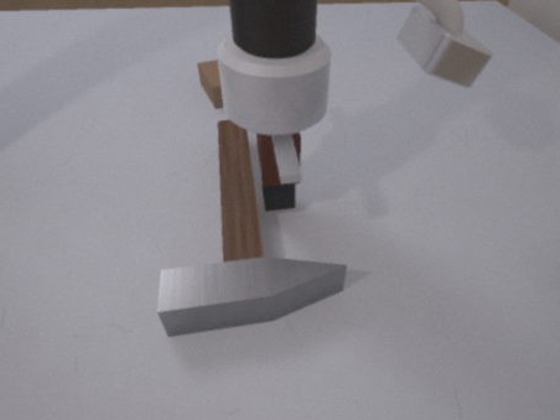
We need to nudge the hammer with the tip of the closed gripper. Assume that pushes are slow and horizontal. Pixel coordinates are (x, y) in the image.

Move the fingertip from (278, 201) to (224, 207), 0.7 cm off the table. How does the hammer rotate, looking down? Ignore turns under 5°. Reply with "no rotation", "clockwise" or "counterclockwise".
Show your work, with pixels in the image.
In the image, it goes mostly left.
The center of mass is at (240, 281). Projected to the push's height, it's at (240, 287).
The push's line passes above the center of mass.
Pushing left, above the center of mass, turns it counterclockwise.
Answer: counterclockwise
